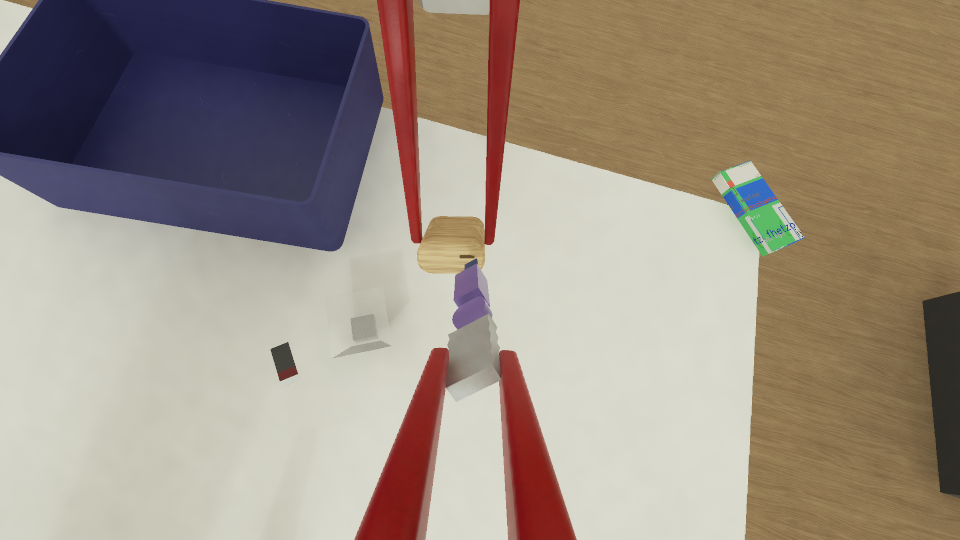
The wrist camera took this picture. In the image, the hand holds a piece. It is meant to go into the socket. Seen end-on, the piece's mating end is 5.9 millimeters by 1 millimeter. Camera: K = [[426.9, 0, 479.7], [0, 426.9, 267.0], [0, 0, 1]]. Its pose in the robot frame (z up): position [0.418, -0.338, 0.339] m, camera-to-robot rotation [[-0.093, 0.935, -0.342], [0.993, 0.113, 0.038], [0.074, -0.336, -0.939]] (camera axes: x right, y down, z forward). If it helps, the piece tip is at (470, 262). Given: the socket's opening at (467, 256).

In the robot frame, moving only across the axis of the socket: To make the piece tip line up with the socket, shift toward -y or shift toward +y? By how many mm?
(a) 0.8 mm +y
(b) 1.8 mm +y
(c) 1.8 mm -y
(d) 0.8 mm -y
c

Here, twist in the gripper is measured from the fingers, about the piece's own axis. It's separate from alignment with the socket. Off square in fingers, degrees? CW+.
-31.7°

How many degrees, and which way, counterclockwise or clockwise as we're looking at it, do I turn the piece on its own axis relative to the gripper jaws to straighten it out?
31.7 degrees clockwise

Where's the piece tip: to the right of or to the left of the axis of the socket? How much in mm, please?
right, 1.8 mm

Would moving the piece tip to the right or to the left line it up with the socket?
left

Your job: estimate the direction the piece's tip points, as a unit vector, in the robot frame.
[-0.65, -0.03, -0.76]

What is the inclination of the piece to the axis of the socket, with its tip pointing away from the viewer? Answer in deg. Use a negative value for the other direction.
0.6

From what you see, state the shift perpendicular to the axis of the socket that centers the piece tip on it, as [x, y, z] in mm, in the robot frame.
[-0.1, -1.8, 0.1]

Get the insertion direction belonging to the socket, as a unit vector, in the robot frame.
[-0.66, 0.00, -0.75]

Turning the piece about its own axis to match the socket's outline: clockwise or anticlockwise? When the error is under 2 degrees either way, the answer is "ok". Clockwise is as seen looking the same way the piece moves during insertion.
clockwise

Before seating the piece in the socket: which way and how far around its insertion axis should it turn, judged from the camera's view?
clockwise 30.4°

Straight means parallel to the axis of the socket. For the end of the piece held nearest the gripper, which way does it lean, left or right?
right

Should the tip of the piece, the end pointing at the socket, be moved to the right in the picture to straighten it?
Yes
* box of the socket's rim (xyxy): [459, 255, 474, 258]
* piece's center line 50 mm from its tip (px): (472, 320)
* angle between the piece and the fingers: 3.7 degrees
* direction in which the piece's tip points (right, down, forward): [-0.03, -0.36, 0.93]
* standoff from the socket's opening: 5.5 mm
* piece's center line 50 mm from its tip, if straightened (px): (466, 322)
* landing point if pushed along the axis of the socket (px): (471, 257)
